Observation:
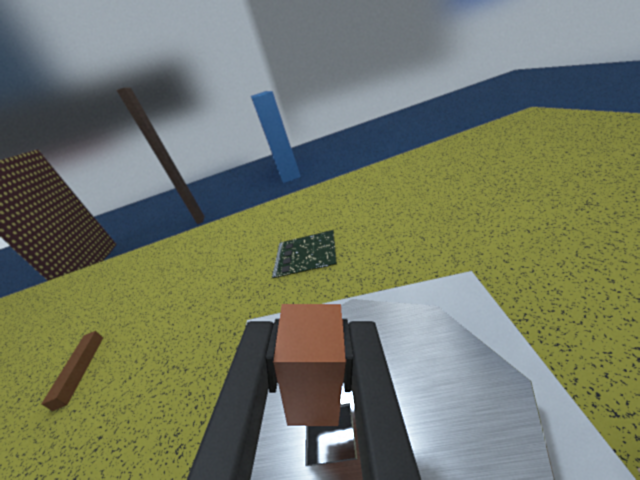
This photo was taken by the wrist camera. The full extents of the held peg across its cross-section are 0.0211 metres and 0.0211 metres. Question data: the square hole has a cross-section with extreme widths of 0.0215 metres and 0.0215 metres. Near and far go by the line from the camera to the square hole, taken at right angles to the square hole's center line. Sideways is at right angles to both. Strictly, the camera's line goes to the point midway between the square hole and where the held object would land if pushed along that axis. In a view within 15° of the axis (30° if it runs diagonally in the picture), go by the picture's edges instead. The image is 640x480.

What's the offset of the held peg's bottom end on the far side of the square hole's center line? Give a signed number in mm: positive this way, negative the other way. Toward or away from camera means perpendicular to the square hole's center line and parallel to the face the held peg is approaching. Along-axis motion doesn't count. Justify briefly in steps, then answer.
Tip at (313, 398), square hole at (329, 432)
Gap along the axis ≈ 19.1 mm
Pushed straight in, it lands at (324, 418)
Its miss has a component of 14.1 px farther from the camera
Scale that way ≈ 2.2 px/mm
Offset = 14.1 / 2.2 = 6.4 mm
=> 6.4

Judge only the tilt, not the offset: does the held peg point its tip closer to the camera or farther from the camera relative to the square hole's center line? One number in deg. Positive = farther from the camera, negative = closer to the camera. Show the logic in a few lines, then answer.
Tip at (313, 398)
50 mm back along its center line: (310, 334)
If it were straight, that would be at (272, 325)
The difference has a component of 23.5 px closer to the camera
At about 2.2 px/mm, that's 23.5 / 2.2 = 10.7 mm
Its tail end leans asin(10.7 / 50) = 12° that way, so its tip points farther from the camera
=> 12

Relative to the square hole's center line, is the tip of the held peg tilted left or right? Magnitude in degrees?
11° left
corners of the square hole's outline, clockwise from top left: (307, 411), (349, 403), (355, 457), (306, 464)
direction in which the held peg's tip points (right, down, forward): [0.00, 0.79, 0.62]
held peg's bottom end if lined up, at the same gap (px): (317, 412)
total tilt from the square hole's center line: 16°
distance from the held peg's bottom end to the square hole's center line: 6.5 mm
